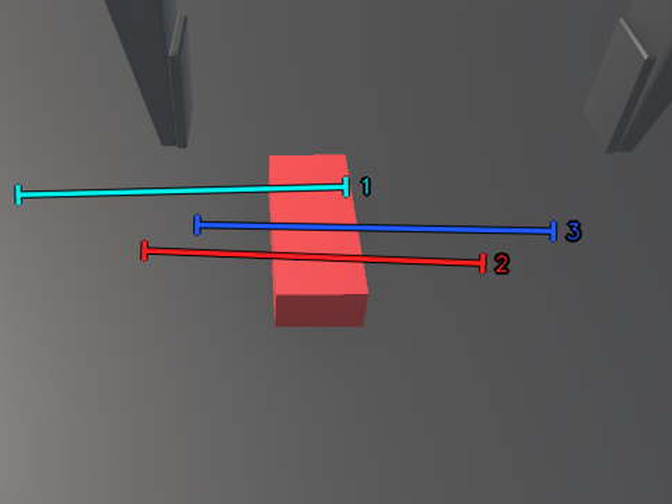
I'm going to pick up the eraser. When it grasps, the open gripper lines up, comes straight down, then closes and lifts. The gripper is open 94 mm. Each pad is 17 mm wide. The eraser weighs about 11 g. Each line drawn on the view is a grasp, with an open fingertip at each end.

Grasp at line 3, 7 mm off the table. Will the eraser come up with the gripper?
Yes
